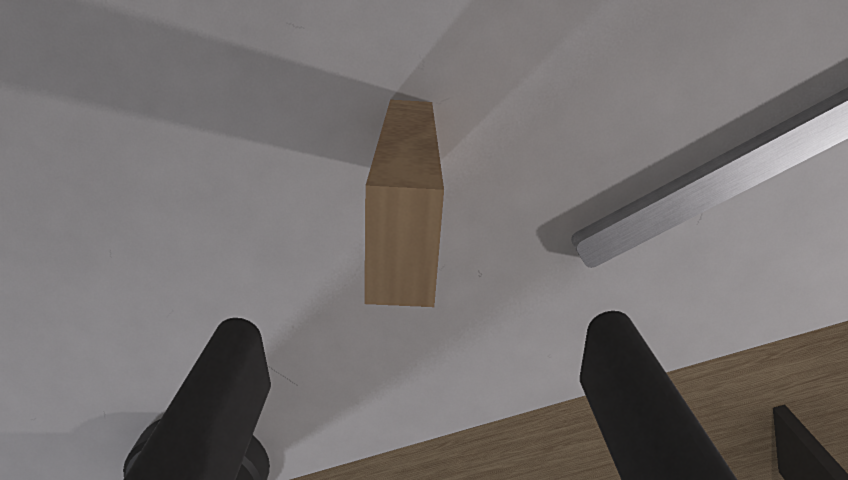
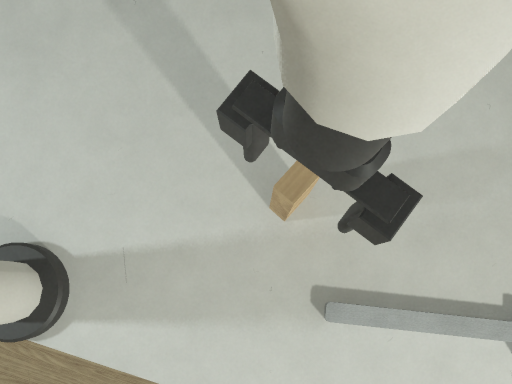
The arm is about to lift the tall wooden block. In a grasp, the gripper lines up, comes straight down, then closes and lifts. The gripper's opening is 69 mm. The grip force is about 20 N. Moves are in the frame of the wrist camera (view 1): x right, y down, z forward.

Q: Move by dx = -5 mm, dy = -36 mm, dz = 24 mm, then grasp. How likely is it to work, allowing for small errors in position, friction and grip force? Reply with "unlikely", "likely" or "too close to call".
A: likely

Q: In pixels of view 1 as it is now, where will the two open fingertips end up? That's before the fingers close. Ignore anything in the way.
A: (278, 201) and (536, 196)
